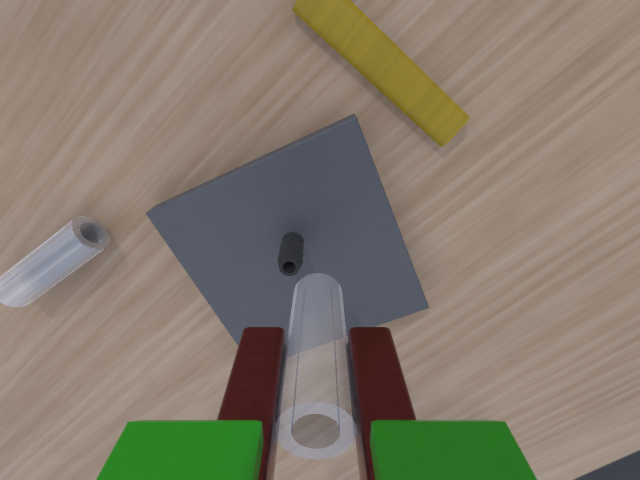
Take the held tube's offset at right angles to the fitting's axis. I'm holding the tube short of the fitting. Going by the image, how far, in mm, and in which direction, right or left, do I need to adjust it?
9 mm, left
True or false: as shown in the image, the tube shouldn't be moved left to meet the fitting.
False
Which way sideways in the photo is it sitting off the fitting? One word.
right
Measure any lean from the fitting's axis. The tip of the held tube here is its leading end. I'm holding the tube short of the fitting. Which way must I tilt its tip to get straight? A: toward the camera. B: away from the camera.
A
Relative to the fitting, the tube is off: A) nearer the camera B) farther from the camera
B
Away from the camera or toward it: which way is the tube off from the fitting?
away
